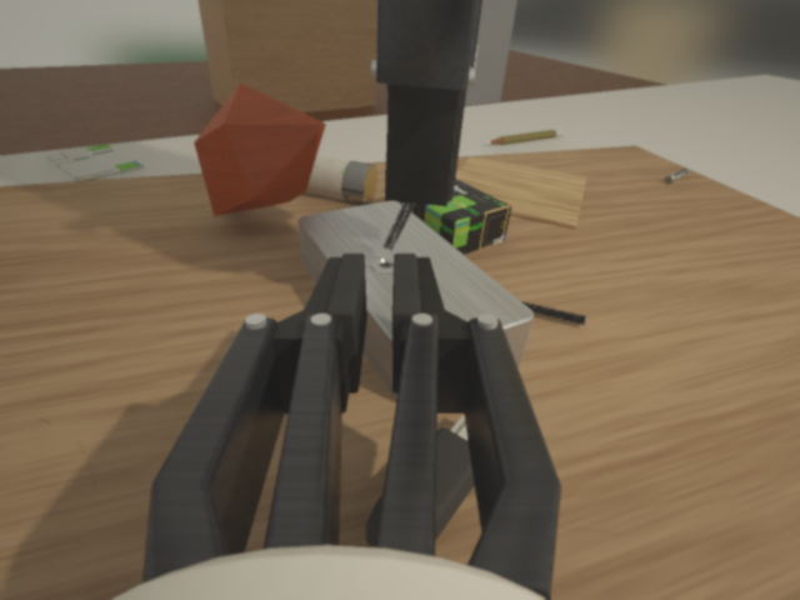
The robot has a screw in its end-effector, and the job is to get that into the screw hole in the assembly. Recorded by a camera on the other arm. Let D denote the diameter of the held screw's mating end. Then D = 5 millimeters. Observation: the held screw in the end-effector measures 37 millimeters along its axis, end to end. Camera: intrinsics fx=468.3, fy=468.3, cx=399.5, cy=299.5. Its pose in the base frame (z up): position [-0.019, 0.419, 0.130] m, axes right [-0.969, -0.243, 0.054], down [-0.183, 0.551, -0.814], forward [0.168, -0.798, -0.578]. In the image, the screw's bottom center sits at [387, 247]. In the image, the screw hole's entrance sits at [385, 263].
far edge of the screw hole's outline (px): [385, 260]
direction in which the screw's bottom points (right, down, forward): [-0.40, 0.72, 0.56]
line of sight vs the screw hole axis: 59°
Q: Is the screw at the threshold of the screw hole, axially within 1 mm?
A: no
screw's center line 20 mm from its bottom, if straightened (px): [389, 203]
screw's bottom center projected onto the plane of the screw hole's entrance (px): [386, 262]
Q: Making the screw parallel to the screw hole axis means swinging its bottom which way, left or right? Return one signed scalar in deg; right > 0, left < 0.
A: 21
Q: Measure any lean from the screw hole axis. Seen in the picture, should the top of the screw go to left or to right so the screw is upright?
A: left
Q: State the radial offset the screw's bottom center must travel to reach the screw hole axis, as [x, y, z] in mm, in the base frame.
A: [0.2, 1.0, 0.0]
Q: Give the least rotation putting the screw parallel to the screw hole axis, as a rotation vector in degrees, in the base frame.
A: [-3, 21, 0]
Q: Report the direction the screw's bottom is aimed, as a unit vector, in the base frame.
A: [0.35, 0.05, -0.93]
